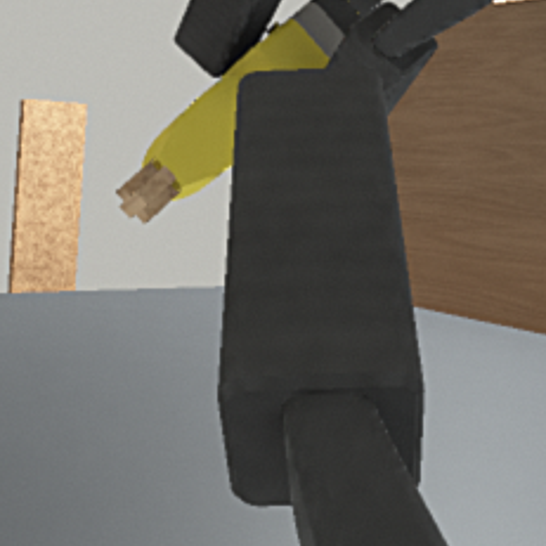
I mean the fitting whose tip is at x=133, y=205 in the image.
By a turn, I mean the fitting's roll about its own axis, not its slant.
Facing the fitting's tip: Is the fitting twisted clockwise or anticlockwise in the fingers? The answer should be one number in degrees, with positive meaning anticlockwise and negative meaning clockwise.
-14
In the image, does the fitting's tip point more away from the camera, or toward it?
toward
